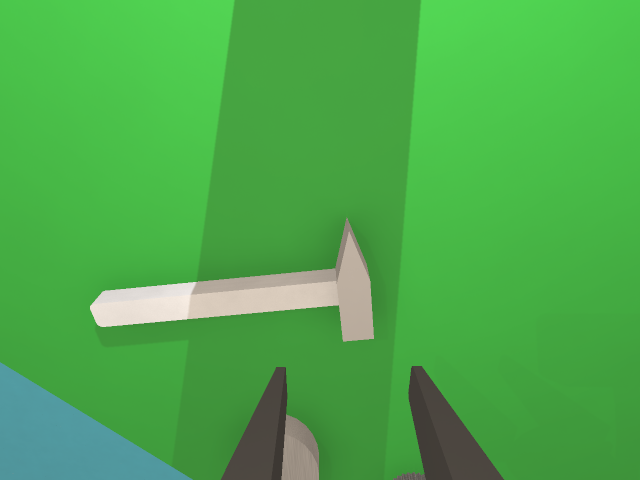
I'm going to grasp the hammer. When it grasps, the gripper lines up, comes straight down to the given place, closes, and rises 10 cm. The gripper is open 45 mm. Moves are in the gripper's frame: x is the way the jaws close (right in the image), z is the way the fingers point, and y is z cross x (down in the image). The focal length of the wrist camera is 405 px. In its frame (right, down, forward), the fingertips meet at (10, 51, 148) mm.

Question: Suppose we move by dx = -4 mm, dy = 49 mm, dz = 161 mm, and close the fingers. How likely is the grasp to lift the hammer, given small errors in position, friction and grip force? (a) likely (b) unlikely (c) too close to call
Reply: b

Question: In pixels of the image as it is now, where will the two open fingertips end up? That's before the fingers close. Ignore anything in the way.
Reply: (298, 270) and (356, 269)

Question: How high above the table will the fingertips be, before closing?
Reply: 0 mm

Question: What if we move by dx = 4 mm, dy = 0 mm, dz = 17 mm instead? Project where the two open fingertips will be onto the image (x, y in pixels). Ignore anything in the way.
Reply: (299, 348) and (411, 347)

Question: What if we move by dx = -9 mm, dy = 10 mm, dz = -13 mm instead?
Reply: (259, 430) and (389, 429)

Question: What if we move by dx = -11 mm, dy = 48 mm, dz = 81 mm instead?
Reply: (280, 337) and (355, 336)
